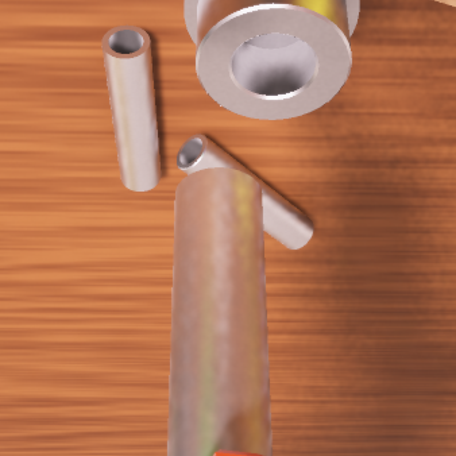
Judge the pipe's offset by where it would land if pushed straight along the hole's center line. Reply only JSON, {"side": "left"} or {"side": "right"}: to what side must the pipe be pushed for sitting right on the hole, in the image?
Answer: {"side": "right"}
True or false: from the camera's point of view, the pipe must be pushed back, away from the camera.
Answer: False
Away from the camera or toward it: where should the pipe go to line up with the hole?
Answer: Toward it
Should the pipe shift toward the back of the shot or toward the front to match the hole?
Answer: Toward the front
